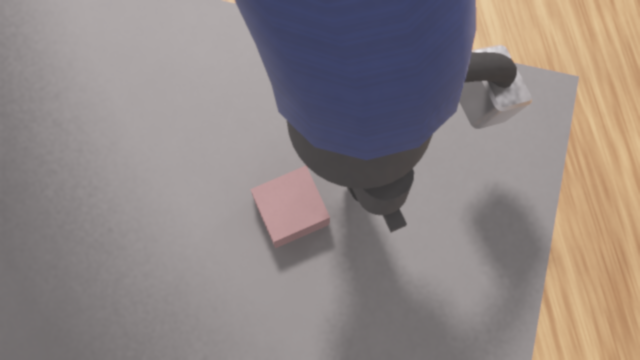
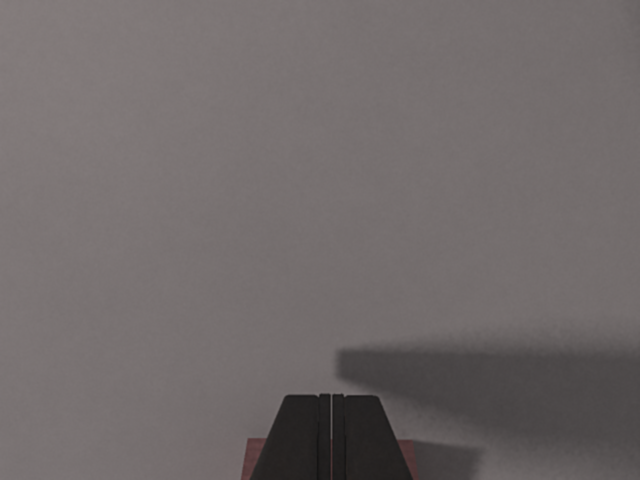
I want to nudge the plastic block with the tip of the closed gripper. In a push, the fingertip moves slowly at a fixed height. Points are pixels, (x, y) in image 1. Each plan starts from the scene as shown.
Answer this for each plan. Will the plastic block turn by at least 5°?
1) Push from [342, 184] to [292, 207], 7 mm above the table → No
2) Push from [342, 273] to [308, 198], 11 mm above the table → Yes
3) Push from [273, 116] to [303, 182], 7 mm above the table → Yes
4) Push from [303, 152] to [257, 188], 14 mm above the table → Yes
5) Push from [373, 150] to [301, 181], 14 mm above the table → Yes
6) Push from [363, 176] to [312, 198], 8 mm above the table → No
